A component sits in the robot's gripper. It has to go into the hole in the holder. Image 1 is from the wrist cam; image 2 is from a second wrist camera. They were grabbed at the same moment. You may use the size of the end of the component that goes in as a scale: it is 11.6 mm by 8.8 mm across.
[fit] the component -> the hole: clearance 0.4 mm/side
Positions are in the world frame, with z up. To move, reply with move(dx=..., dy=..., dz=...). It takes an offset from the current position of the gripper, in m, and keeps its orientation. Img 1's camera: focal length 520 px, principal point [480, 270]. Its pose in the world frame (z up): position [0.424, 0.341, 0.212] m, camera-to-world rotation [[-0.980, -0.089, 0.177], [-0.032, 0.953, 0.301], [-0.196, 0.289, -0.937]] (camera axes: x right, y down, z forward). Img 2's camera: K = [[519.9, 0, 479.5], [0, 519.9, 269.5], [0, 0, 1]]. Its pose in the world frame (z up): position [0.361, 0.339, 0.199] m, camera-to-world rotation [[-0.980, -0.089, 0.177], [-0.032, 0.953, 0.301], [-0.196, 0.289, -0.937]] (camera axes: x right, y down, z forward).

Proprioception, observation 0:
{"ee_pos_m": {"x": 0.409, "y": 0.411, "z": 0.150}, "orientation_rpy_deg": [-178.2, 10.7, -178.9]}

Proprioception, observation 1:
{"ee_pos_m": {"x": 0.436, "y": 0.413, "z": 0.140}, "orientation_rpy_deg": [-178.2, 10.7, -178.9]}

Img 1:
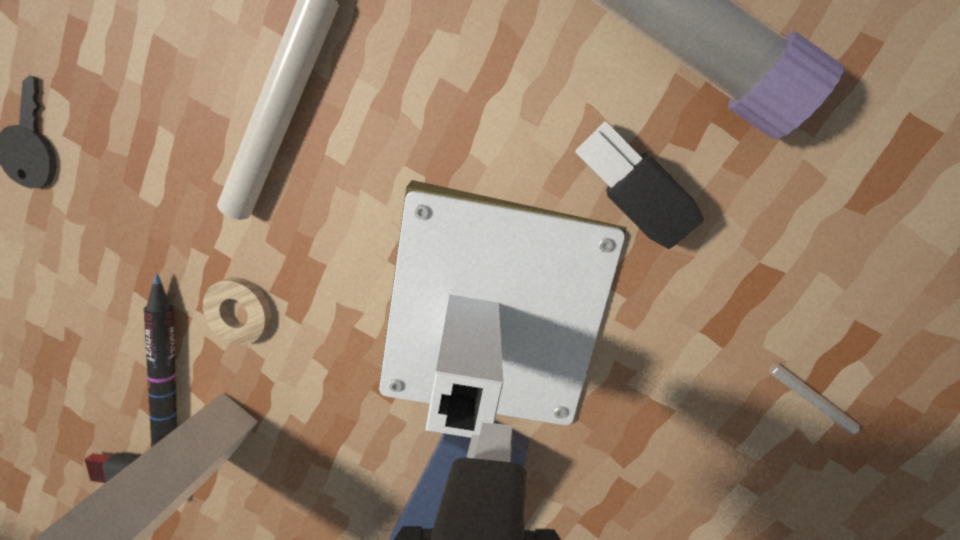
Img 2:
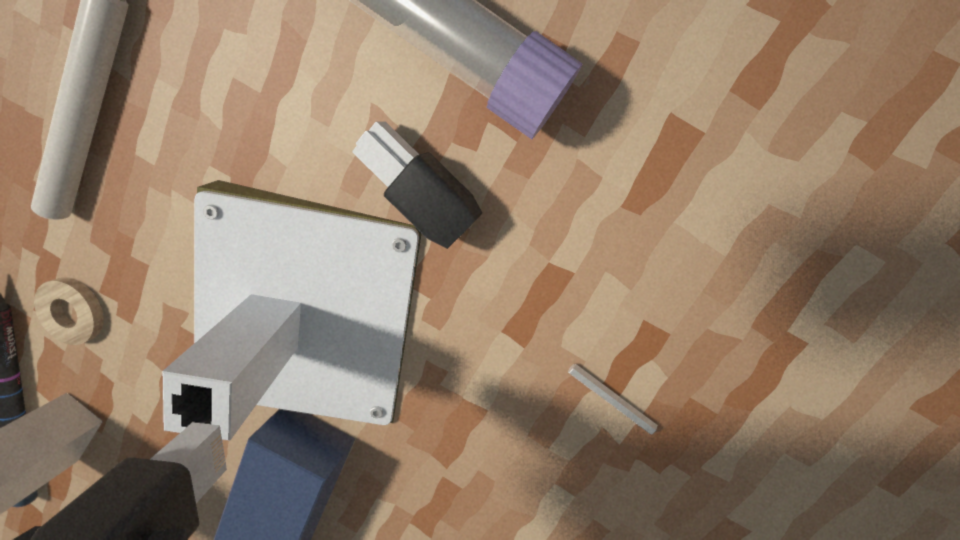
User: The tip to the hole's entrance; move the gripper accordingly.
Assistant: move(dx=0.010, dy=-0.003, dz=-0.008)
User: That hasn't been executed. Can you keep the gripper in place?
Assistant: move(dx=0.000, dy=0.000, dz=0.000)
